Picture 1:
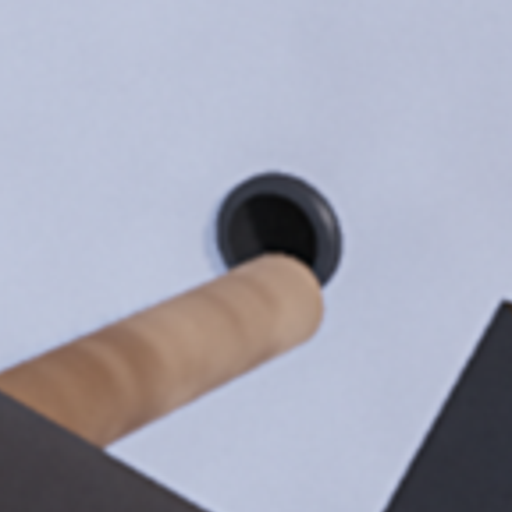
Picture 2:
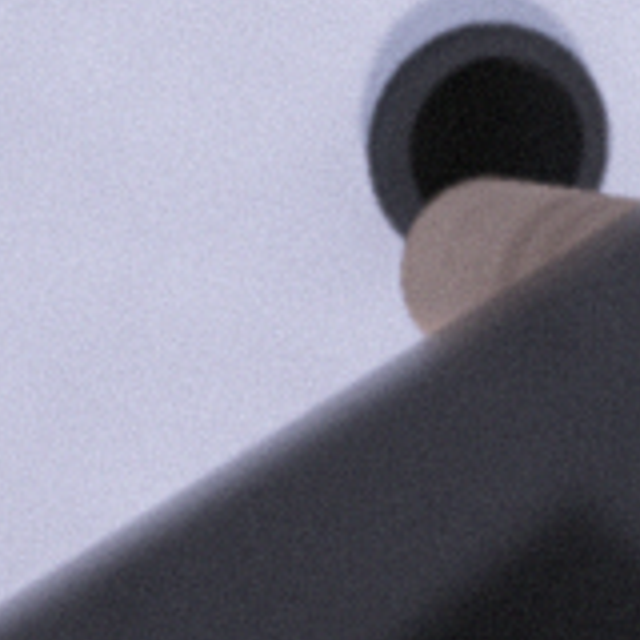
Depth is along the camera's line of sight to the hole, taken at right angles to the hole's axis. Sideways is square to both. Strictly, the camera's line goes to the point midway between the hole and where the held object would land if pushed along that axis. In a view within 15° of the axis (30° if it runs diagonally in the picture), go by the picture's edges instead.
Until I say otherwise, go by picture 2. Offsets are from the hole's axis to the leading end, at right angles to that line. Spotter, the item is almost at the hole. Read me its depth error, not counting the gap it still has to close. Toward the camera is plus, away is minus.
+2 mm
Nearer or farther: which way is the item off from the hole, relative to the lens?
Nearer
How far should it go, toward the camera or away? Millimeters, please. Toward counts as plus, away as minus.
-2 mm
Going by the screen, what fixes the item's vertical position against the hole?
Bring it higher
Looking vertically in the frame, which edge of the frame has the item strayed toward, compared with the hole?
The bottom edge
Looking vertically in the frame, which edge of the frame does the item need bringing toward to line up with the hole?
The top edge
